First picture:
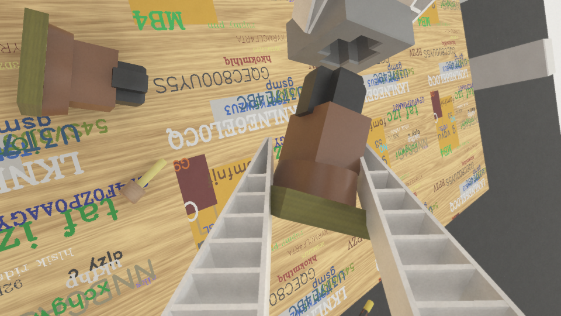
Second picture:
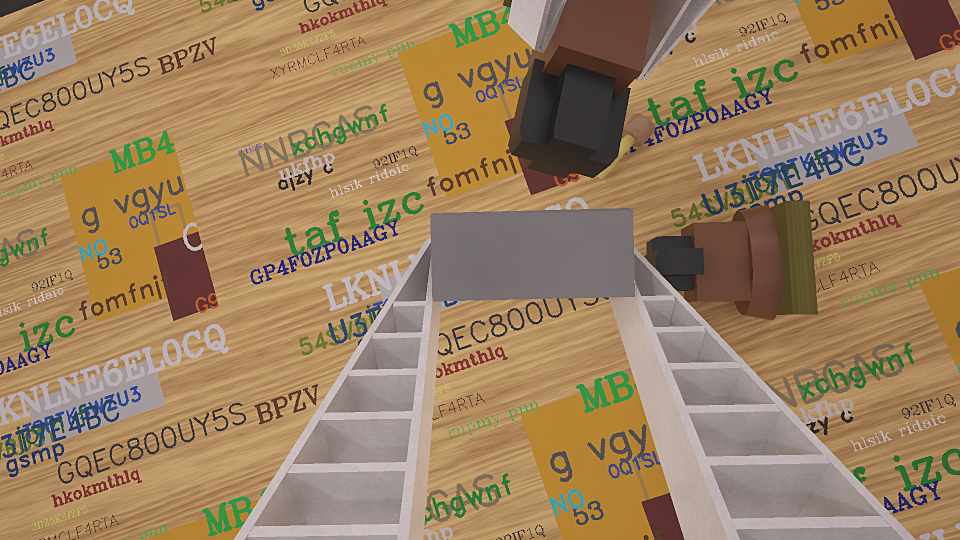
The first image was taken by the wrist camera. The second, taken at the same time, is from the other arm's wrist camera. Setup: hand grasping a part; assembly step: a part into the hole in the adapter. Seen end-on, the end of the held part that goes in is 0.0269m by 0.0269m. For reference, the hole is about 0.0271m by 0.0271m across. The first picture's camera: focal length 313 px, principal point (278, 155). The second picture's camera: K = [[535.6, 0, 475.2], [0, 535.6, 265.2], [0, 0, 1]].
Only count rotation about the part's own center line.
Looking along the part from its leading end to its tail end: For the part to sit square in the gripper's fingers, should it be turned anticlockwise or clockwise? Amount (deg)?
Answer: Clockwise, 25 degrees

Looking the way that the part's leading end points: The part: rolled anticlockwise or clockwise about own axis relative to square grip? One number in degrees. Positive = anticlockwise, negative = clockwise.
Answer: -25

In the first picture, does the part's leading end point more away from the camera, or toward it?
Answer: Away

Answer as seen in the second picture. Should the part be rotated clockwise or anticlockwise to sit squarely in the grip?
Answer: Clockwise

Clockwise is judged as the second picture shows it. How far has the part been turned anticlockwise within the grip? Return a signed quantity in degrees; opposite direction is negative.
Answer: 25
